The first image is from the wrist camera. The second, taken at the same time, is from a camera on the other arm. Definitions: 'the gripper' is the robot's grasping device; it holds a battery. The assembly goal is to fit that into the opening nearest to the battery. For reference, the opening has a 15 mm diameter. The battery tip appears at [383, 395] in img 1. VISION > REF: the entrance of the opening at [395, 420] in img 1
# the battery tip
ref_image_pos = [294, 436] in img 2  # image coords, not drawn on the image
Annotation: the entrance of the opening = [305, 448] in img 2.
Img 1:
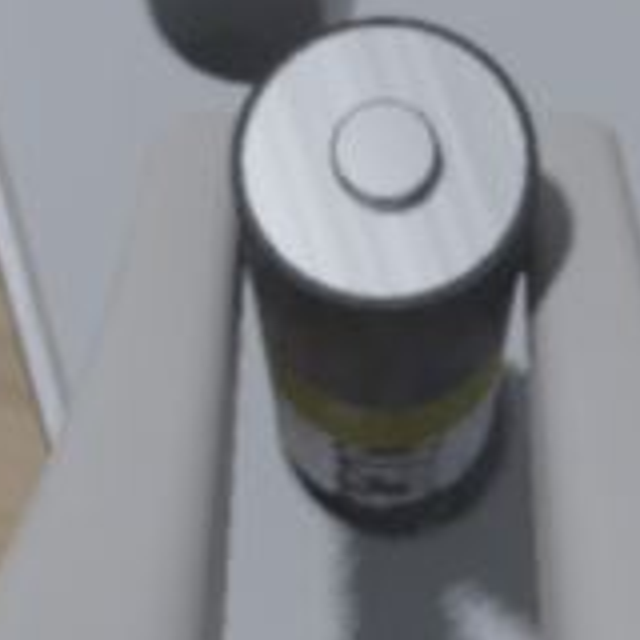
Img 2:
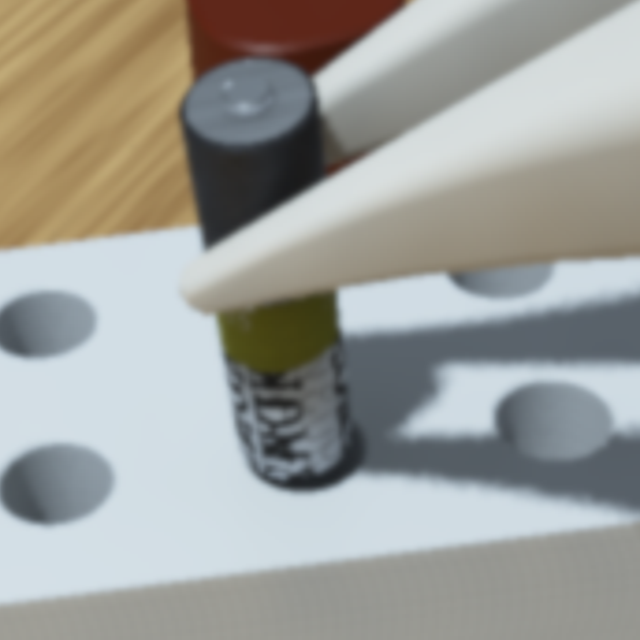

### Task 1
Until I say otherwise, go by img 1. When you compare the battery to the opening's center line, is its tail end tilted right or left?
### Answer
left
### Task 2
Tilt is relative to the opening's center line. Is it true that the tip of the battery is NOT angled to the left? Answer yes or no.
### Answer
yes
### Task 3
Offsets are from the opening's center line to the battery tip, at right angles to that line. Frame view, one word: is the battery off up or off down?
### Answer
up
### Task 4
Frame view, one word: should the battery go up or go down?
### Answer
down
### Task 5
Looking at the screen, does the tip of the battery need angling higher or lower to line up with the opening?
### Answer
Higher
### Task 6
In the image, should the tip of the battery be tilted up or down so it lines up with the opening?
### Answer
up
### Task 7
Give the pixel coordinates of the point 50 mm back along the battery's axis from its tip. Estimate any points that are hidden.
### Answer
[384, 158]
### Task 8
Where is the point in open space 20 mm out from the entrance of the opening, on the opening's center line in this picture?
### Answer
[434, 365]
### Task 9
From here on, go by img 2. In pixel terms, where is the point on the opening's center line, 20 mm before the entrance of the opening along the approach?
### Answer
[301, 322]
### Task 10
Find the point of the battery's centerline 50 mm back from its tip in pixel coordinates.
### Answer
[248, 100]
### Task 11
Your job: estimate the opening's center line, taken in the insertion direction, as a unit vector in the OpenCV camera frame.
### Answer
[0.07, 0.60, 0.79]
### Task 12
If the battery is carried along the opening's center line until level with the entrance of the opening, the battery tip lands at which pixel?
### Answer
[295, 453]
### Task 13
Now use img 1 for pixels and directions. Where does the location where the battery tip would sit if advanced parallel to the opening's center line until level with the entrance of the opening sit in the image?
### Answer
[378, 402]
